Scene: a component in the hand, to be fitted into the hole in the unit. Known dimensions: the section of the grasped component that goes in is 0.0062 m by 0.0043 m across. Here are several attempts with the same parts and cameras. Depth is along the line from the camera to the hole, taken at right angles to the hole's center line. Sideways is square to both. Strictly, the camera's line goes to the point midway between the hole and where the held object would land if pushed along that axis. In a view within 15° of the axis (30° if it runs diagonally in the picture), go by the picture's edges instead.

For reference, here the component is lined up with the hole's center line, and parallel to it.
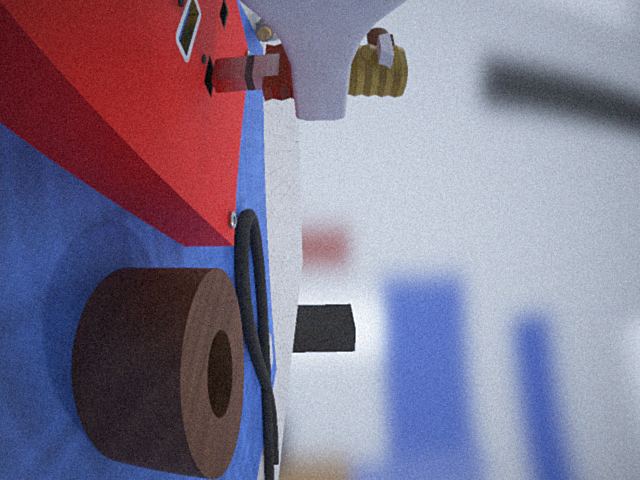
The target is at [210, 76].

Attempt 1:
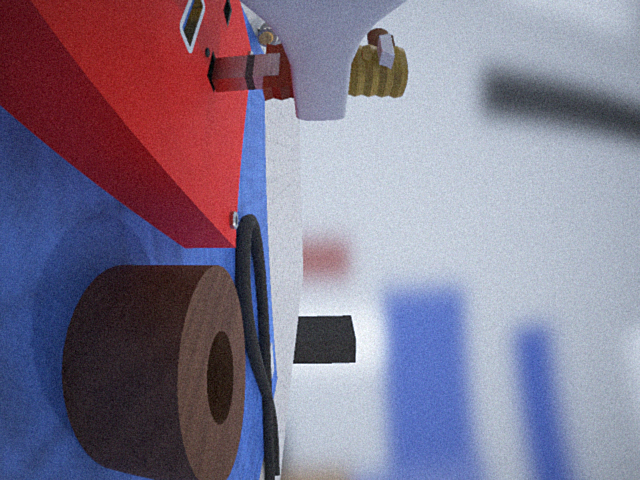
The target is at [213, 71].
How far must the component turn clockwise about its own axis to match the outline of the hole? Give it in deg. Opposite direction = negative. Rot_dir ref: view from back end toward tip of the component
+1.9
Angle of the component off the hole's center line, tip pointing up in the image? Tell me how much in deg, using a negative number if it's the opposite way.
+0.5
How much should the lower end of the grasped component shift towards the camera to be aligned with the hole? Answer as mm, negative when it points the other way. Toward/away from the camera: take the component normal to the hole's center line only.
+0.9
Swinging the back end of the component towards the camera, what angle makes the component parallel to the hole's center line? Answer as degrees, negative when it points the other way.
+0.4
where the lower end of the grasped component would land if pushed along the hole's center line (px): [214, 75]
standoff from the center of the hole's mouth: 0.2 mm

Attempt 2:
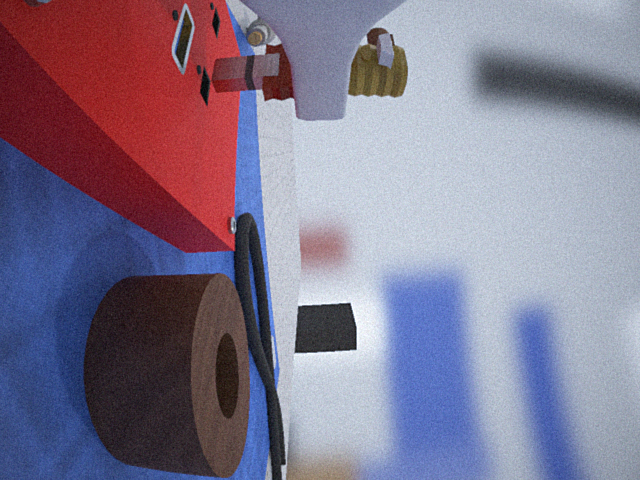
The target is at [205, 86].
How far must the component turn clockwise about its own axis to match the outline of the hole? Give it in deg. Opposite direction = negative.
0.0
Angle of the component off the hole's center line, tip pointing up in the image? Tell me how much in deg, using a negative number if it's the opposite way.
+1.7
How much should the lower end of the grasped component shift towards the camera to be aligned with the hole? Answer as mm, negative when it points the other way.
-1.2
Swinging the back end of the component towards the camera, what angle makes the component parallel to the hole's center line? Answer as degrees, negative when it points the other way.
-1.4
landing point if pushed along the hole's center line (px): [203, 77]
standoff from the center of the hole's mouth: 2.8 mm

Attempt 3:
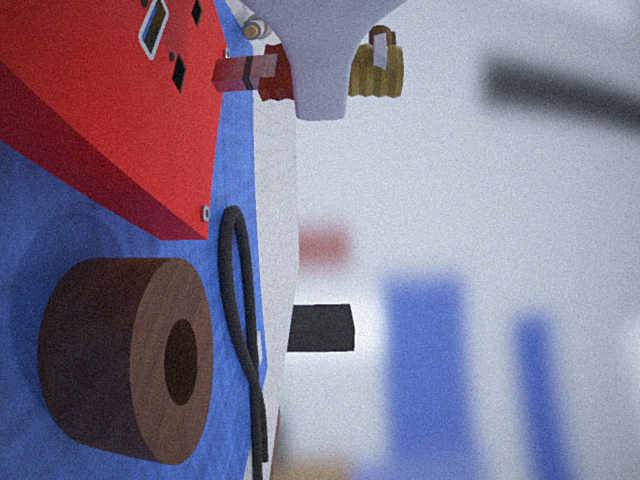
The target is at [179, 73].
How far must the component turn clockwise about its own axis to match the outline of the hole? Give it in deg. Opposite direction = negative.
+3.8
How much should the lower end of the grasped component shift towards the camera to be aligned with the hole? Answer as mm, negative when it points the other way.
+1.6
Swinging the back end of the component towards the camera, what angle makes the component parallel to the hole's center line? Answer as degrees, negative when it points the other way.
-6.6
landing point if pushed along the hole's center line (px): [182, 80]
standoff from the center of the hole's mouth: 8.1 mm

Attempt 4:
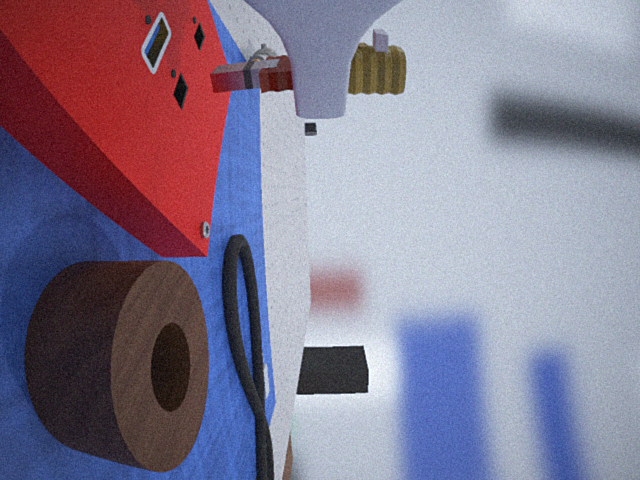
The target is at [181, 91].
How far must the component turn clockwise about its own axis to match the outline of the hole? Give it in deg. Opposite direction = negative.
-23.7
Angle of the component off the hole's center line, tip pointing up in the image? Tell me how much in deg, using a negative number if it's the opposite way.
0.0
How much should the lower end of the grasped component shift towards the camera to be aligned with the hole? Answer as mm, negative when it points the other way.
-3.9
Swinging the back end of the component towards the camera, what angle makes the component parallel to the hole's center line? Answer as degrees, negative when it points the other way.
0.0
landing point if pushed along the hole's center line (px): [173, 85]
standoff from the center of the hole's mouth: 9.8 mm

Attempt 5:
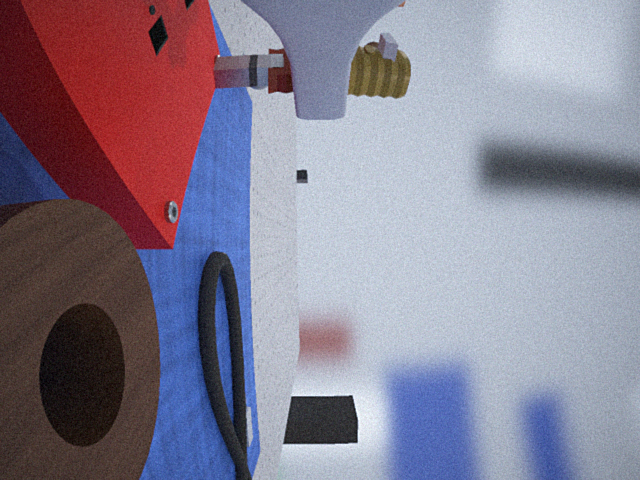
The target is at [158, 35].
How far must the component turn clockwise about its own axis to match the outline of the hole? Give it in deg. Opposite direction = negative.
-5.2
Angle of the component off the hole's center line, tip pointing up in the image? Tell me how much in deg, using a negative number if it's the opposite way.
+2.3
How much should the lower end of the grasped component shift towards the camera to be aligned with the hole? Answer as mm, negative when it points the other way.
+4.7
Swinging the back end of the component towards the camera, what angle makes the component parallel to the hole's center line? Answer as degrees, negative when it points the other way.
+6.6
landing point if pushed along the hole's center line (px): [172, 78]
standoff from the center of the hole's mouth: 9.7 mm

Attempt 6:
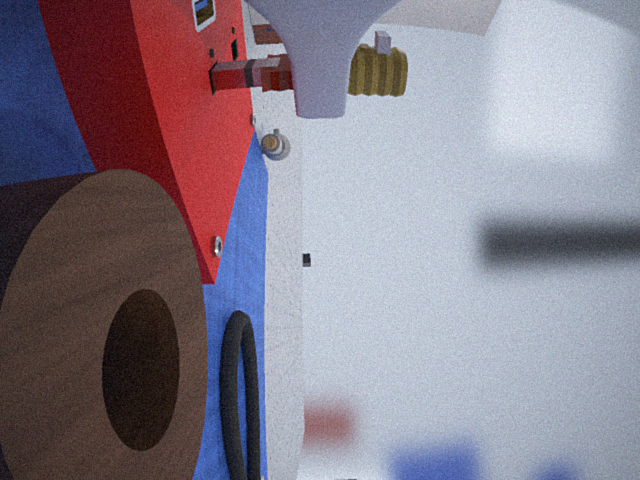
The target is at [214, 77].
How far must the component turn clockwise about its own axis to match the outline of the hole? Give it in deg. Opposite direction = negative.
0.0
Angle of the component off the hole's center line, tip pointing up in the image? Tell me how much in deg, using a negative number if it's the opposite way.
0.0
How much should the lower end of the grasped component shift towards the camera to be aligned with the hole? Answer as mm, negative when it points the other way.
0.0
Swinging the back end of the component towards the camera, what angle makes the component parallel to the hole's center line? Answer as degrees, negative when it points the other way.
+0.1
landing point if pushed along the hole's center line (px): [214, 76]
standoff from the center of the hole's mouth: 0.2 mm

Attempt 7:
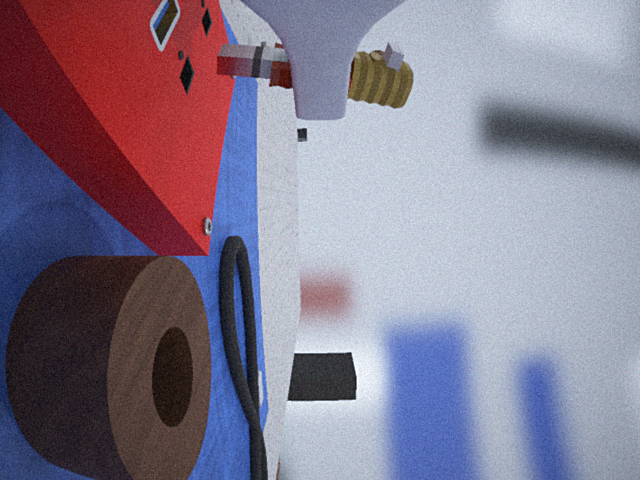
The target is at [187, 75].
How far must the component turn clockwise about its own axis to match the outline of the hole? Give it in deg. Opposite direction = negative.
-12.8
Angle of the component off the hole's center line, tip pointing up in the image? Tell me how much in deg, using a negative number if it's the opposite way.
+9.8
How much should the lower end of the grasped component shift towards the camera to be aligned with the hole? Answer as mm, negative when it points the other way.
-2.5
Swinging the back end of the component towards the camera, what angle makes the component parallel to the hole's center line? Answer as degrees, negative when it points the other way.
+7.0
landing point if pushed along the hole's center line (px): [182, 63]
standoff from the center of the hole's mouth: 8.1 mm
